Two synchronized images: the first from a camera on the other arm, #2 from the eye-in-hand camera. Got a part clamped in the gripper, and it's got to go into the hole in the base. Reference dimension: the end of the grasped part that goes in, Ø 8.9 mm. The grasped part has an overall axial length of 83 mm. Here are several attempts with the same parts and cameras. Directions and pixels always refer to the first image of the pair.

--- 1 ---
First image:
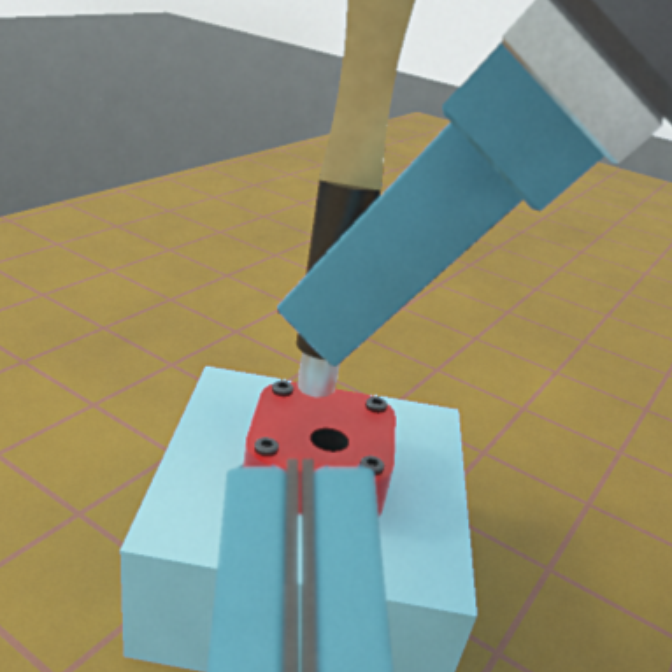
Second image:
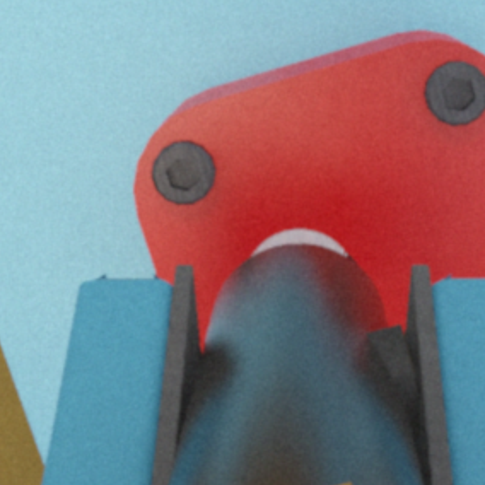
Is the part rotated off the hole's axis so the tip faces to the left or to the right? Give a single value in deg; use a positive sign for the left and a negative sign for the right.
0
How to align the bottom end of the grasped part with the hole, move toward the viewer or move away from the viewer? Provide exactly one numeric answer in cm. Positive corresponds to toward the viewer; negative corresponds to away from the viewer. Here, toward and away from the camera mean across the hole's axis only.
0.03
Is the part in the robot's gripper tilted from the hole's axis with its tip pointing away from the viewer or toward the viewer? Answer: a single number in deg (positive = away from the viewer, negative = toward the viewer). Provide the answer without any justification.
0
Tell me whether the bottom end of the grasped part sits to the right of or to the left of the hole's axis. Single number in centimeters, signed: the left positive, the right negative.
0.53
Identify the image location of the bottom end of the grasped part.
x=316, y=387
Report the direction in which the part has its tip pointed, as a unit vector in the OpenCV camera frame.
[-0.13, 0.81, 0.57]

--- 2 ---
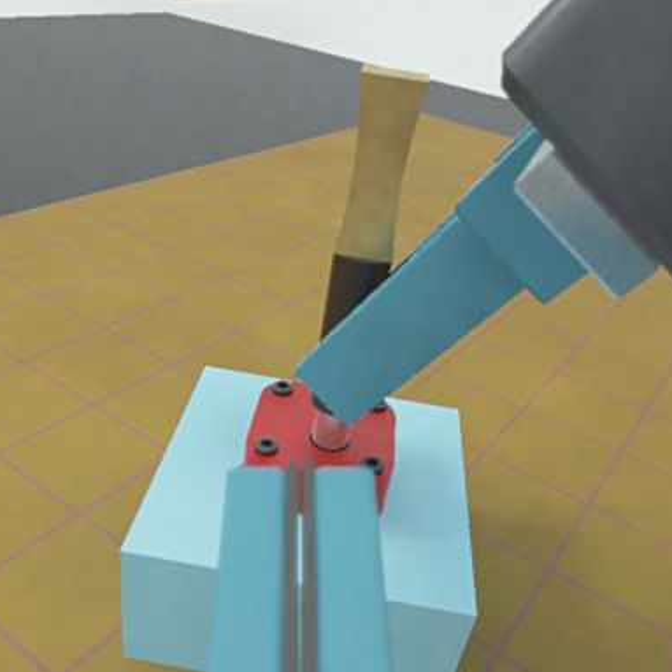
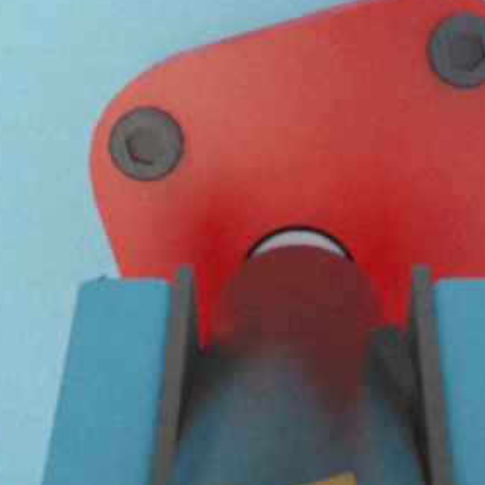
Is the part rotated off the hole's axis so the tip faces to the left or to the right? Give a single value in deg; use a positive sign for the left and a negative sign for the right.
0
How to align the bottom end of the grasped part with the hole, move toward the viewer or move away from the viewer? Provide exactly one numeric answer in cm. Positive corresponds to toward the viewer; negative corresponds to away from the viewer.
0.00
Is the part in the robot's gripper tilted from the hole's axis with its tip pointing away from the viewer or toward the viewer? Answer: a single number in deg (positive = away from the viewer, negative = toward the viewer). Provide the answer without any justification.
0
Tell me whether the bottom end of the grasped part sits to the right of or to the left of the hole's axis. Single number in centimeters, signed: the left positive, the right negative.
0.00
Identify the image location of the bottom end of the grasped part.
x=329, y=439
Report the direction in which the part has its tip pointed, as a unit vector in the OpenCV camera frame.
[-0.12, 0.82, 0.57]
